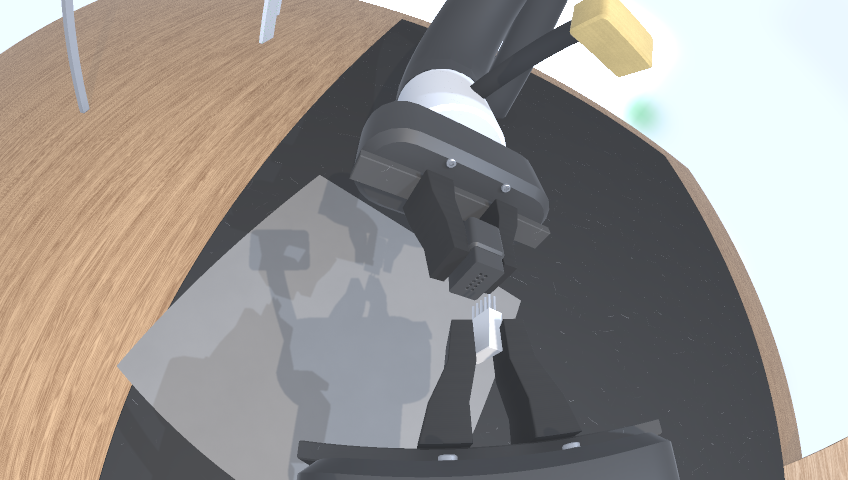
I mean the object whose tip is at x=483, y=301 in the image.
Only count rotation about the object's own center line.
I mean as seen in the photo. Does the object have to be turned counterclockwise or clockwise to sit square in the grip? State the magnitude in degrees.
counterclockwise, 29.0°
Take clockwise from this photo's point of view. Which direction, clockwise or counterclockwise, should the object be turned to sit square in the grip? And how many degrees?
counterclockwise, 29.0°
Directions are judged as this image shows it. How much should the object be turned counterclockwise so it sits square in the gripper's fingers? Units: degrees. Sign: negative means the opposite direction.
29.0
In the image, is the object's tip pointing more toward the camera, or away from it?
away
